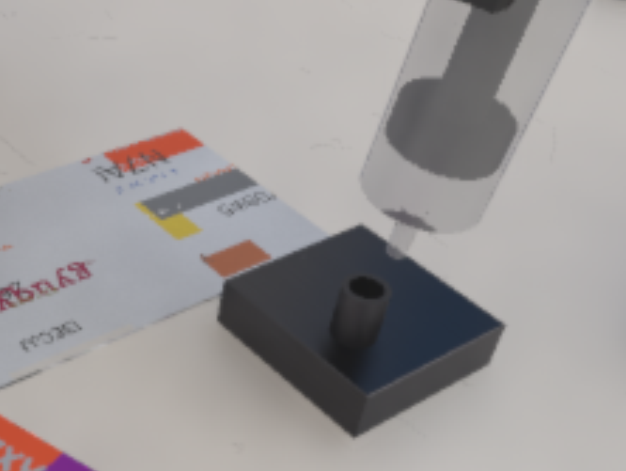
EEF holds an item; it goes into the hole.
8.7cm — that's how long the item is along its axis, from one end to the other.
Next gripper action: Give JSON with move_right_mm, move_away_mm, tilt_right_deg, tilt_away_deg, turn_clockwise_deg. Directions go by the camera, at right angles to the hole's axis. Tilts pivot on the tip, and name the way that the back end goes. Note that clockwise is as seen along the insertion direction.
{"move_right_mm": -2.8, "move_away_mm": -1.9, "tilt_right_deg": -5, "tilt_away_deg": 1, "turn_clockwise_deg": 0}
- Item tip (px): (395, 252)
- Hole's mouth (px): (366, 288)
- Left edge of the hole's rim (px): (349, 283)
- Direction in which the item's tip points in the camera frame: [-0.17, 0.67, 0.72]
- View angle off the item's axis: 56°
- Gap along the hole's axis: 7 mm
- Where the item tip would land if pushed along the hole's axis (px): (384, 286)
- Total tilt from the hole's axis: 5°
